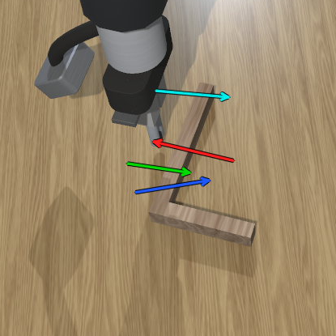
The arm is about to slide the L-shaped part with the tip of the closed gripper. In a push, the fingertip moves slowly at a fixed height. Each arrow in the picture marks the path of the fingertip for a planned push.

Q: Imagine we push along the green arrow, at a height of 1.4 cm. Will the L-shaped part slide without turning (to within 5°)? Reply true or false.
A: true
